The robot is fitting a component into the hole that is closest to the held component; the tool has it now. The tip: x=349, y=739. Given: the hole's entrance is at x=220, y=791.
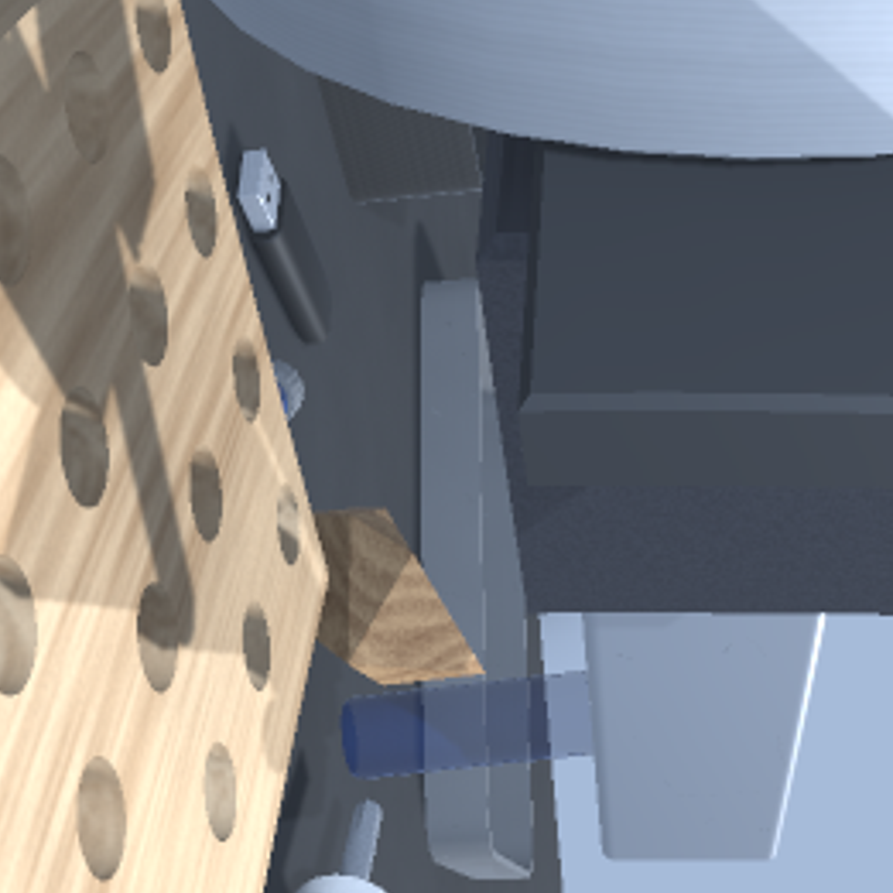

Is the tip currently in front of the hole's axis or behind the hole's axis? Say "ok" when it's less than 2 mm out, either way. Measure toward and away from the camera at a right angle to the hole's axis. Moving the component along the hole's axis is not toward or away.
ok

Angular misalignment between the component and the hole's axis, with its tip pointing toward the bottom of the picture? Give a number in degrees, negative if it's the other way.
3

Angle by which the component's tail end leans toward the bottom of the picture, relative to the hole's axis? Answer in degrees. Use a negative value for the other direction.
-3
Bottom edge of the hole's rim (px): x=223, y=841
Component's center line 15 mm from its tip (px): x=470, y=725
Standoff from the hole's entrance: 17 mm
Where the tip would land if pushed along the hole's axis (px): x=219, y=746
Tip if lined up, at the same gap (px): x=351, y=785
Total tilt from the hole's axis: 4 degrees
